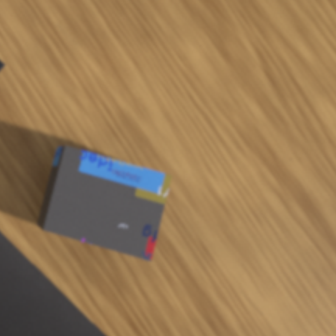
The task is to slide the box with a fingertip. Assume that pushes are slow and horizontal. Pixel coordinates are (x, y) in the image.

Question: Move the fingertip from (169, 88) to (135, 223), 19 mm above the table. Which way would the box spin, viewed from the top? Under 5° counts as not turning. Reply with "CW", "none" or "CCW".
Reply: CW
